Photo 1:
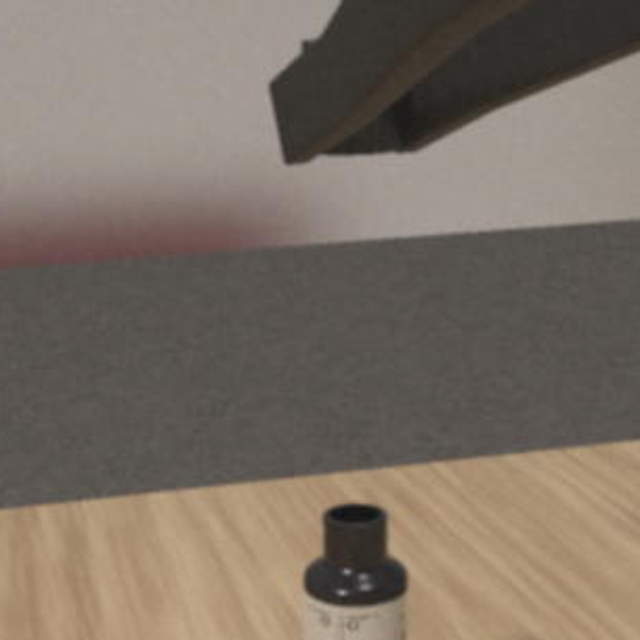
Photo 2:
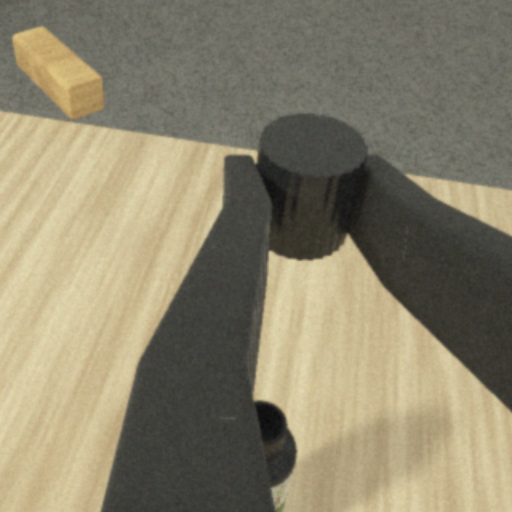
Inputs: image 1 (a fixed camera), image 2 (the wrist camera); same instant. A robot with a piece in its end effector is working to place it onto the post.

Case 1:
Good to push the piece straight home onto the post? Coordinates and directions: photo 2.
Yes. It's lined up and straight, so slide it straight on.
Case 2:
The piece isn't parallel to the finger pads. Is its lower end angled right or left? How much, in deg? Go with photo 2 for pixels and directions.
0°
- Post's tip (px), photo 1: [354, 514]
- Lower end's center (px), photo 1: [352, 149]
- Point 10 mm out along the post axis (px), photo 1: [354, 475]
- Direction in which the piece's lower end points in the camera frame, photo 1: [0.04, 0.94, 0.35]
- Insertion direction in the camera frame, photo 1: [0.04, 0.93, 0.35]
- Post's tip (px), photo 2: [262, 421]
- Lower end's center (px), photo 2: [298, 225]
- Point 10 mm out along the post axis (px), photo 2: [265, 404]
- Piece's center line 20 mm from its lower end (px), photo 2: [310, 155]
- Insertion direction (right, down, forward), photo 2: [0.00, 0.74, 0.67]
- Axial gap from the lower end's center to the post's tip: 86.2 mm
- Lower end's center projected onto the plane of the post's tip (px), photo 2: [262, 423]
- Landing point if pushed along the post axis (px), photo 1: [356, 514]
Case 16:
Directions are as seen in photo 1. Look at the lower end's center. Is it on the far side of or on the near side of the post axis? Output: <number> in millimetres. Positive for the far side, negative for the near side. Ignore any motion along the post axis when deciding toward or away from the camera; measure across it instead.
-0.6
